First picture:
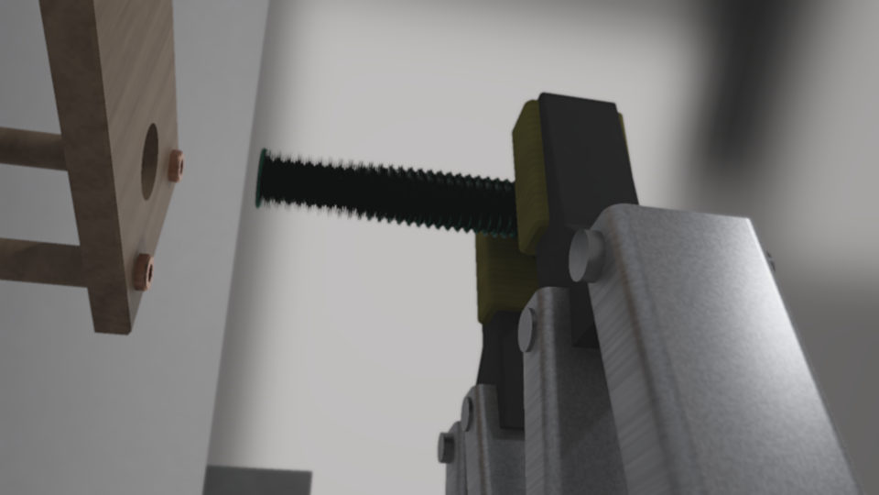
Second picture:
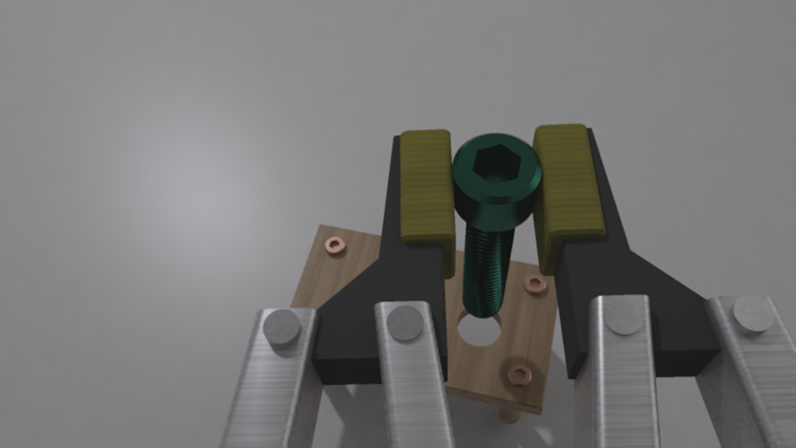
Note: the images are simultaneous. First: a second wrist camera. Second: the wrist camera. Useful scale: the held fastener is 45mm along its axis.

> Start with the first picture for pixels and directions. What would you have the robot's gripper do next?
It's lined up and straight, so push it straight in.
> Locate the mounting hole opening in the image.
[150, 162]
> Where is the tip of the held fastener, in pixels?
[258, 178]
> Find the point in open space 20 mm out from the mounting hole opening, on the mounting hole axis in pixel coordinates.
[315, 181]
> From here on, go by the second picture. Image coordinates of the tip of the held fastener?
[482, 300]
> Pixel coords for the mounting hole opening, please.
[479, 325]
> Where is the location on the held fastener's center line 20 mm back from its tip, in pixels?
[487, 250]
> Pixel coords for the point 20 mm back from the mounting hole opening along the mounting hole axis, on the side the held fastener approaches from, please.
[484, 282]
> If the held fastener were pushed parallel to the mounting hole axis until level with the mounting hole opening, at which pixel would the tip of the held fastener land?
[479, 327]
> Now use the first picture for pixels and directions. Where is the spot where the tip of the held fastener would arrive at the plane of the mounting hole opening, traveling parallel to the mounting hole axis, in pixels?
[149, 165]
